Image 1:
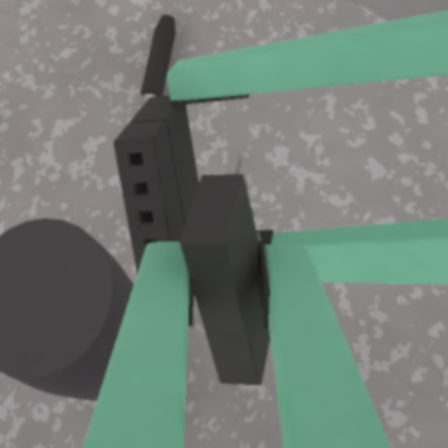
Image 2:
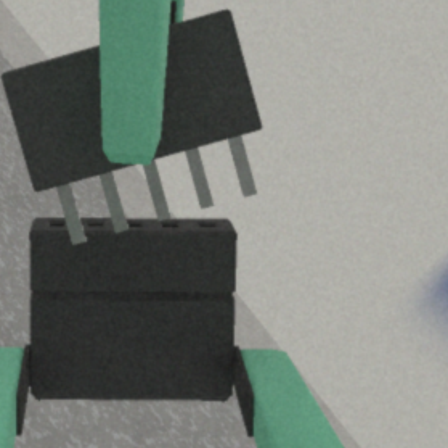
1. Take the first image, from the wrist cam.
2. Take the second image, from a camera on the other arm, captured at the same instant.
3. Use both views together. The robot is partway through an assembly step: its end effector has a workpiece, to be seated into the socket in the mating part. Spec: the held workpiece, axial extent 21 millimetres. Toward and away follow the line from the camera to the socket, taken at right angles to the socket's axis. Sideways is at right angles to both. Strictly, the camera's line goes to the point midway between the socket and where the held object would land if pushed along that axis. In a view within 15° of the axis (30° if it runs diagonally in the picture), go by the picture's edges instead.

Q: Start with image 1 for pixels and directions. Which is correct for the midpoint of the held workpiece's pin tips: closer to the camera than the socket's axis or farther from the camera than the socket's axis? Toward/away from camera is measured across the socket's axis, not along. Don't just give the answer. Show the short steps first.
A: Image 1: leading end at (248, 210), socket at (146, 217)
Image 2: leading end at (164, 218), socket at (132, 224)
Let g be the gap along the axis, d the offset away from image 1's camera, and s the offset to the right in image 1
s ≈ 14.2 mm
In image 1 it looks -9.0 mm out along the axis: 0.5 g + 0.86 d - 0.08 s = -9.0
In image 2 it looks 0.7 mm out along the axis: 0.96 g + 0.13 d - 0.23 s = 0.7
Solving: g = 5.8 mm, d = -12.5 mm
So: closer
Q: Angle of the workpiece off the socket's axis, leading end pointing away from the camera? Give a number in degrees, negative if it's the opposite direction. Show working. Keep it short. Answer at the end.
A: Leading end at (248, 210)
20 mm back along its center line: (223, 312)
If it were straight, that would be at (225, 276)
The difference has a component of 36.1 px farther from the camera
At about 6.62 px/mm, that's 36.1 / 6.62 = 5.5 mm
Its back end leans asin(5.5 / 20) = 16° that way, so its leading end points closer to the camera
So: -16
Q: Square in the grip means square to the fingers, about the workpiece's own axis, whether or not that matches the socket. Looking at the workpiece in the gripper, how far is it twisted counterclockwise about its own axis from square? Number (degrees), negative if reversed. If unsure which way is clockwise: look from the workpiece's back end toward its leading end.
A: 14
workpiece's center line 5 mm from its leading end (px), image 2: (152, 176)
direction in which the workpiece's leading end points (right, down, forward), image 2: [0.27, 0.96, 0.07]
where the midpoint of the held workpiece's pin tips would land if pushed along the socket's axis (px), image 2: (163, 267)
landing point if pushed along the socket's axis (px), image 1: (254, 194)
